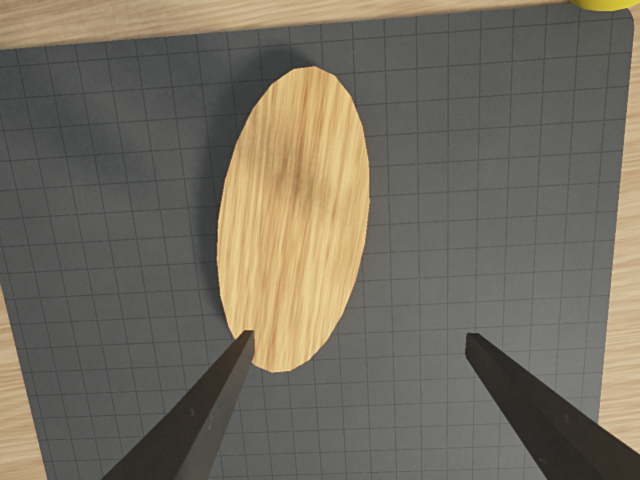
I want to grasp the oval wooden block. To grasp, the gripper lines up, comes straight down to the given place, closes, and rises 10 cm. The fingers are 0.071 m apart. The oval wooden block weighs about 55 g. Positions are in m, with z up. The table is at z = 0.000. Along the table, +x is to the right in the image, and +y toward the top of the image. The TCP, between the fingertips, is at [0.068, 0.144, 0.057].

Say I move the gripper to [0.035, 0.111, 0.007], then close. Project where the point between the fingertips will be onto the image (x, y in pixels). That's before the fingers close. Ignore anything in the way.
[282, 355]

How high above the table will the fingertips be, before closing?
0.007 m

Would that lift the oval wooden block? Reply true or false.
false
